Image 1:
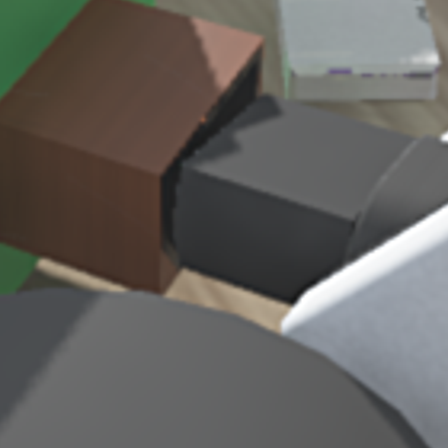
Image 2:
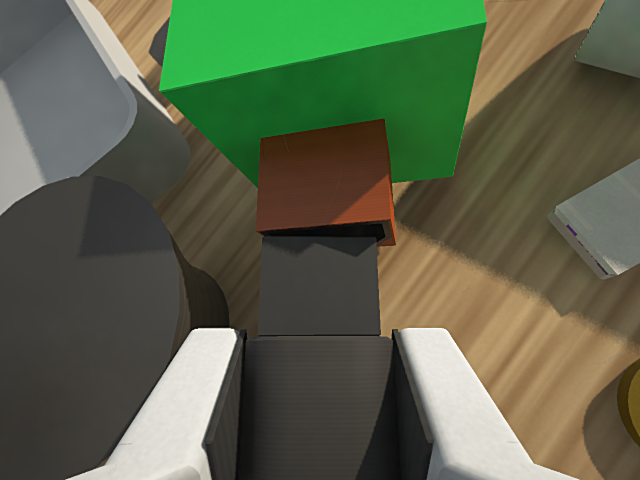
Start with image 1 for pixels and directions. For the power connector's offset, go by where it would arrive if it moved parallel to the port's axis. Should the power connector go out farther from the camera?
Yes

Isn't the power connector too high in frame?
No
